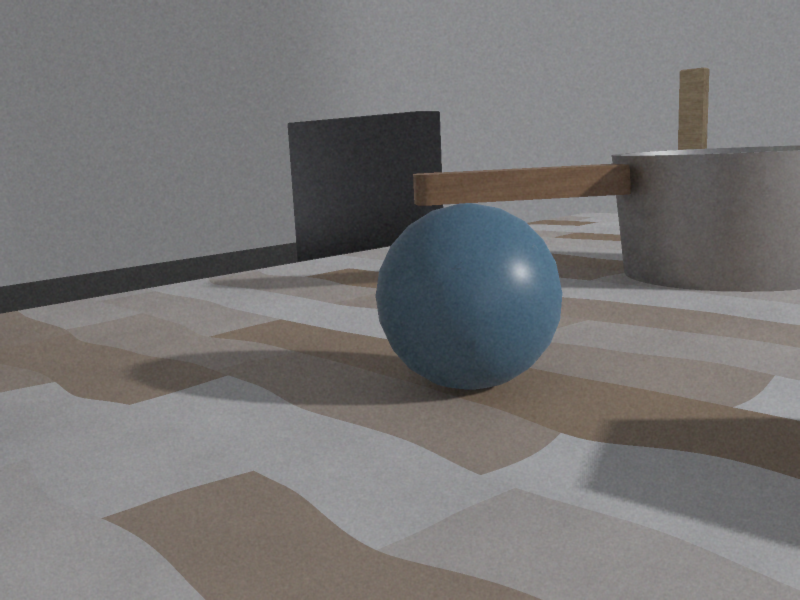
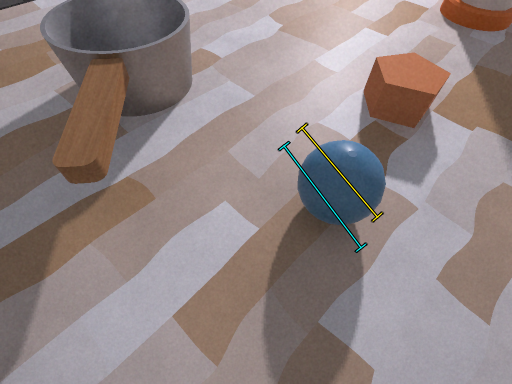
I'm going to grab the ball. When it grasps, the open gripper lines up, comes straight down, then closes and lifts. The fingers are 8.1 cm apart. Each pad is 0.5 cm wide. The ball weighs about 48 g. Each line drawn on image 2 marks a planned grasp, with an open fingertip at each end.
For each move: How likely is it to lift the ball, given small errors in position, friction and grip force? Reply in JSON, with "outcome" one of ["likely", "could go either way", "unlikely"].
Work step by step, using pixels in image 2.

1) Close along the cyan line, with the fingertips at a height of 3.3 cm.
Open fingertips: (284, 146) and (361, 247)
Way in: clear.
The fingers overlap it by 1.3 cm from their tips.
They meet a corner or a slope.
That's too steep for friction to hold.
Answer: {"outcome": "unlikely"}
